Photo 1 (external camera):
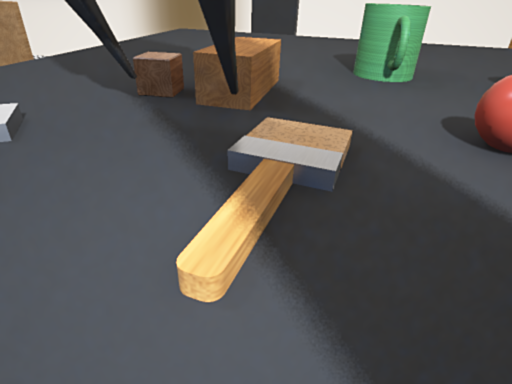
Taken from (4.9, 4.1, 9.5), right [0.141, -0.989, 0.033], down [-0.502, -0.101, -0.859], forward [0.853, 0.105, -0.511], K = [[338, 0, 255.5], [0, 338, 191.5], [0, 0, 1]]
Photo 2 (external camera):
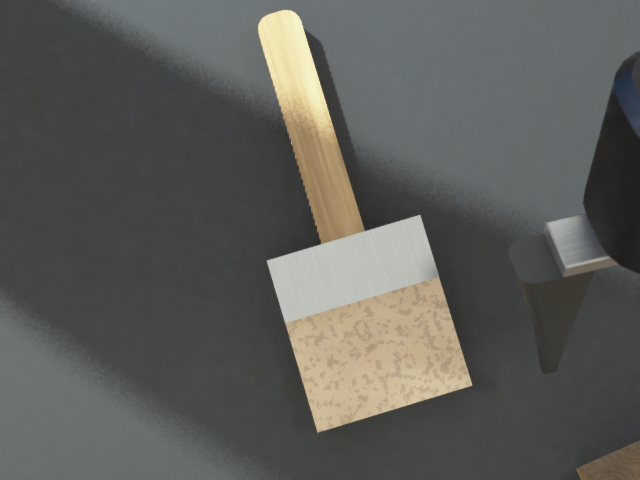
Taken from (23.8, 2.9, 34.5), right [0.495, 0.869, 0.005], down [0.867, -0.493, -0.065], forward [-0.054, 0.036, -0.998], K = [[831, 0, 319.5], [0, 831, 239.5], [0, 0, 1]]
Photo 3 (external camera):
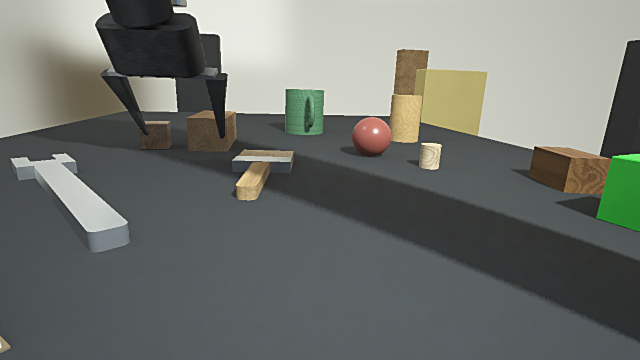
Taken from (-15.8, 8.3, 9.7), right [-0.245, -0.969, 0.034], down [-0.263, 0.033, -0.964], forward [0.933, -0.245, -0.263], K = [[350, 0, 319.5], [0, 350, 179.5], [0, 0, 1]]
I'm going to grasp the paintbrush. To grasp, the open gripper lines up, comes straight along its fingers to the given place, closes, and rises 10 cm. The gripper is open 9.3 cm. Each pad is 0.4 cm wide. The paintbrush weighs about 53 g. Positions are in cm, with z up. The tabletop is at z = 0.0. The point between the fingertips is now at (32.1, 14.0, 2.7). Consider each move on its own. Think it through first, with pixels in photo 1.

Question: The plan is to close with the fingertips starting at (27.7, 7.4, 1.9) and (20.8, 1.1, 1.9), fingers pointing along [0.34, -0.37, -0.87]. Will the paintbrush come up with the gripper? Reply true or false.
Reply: Open fingertips: (252, 117) and (354, 170)
Their height above the table: 1.9 cm
Way in: clear.
Between the pads: nothing. They close 0.5 cm short of it.
Answer: false

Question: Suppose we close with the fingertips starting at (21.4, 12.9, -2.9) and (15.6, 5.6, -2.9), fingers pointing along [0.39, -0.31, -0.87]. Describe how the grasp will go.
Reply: Open fingertips: (148, 215) and (247, 302)
Their height above the table: -2.9 cm
Way in: a finger hits the paintbrush at (199, 262).
Answer: A finger hits the paintbrush on the way in.

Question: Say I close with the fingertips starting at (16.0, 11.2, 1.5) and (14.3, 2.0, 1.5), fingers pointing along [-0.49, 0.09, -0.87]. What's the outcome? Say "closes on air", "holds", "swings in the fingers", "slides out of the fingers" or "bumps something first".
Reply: Open fingertips: (120, 206) and (345, 260)
Their height above the table: 1.5 cm
Way in: clear.
Between the pads: nothing. They close 0.2 cm short of it.
Answer: closes on air

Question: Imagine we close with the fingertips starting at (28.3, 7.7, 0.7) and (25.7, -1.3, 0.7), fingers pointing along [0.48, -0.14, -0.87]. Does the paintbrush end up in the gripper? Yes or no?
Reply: Open fingertips: (249, 130) and (380, 156)
Their height above the table: 0.7 cm
Way in: clear.
The fingers overlap it by 0.7 cm from their tips.
Width at the pads: 6.3 cm
Once gripped, the pads press on it head-on.
Weight: about 53 g
Center of mass: (282, 165)
The pads can hold that.
Answer: Yes

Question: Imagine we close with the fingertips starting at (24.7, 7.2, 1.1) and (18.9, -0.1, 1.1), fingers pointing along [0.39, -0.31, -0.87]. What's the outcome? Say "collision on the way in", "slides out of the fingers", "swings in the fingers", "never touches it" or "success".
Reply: Open fingertips: (247, 145) and (381, 205)
Their height above the table: 1.1 cm
Way in: a finger hits the paintbrush at (242, 142).
Answer: collision on the way in
